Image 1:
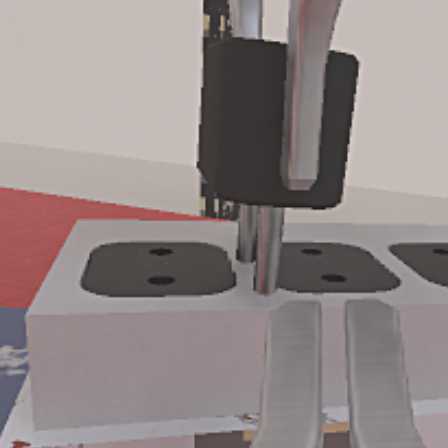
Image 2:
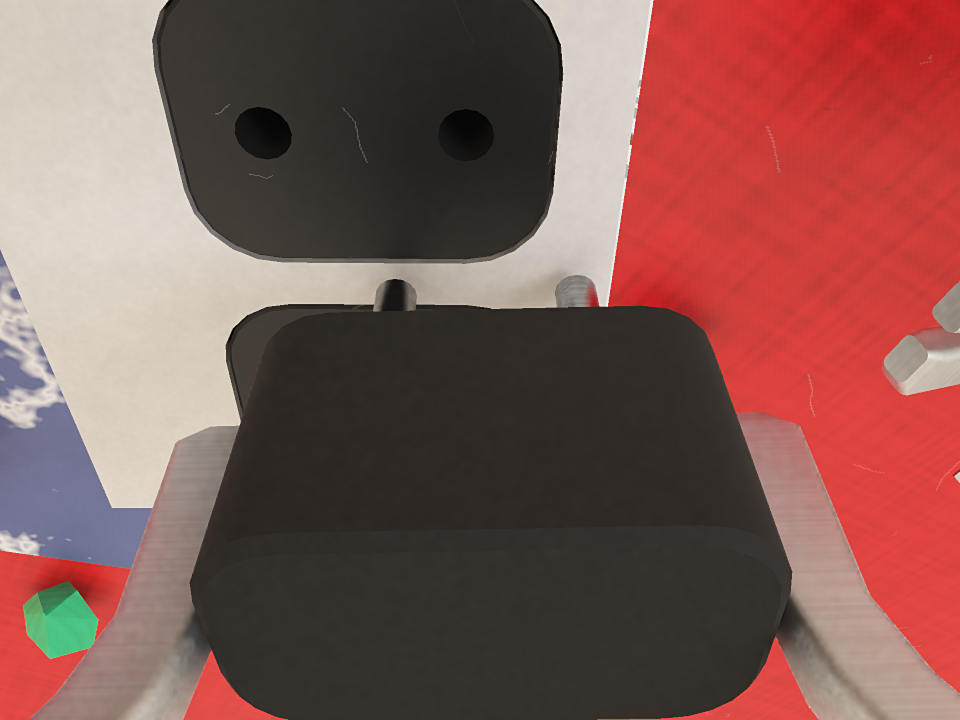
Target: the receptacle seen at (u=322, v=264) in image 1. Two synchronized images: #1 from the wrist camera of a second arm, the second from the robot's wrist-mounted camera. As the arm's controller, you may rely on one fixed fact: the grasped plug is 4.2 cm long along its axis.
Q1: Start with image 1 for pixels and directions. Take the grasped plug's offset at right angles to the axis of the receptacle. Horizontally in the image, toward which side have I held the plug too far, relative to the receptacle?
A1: The left.
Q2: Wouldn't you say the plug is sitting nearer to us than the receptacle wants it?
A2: Yes
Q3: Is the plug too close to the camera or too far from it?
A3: Too close
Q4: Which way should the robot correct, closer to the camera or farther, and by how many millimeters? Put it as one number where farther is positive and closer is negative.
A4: +15.3 mm
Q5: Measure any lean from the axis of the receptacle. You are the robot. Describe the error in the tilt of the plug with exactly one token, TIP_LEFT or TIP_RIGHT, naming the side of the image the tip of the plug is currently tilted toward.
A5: TIP_LEFT
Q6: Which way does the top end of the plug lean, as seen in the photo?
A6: Right
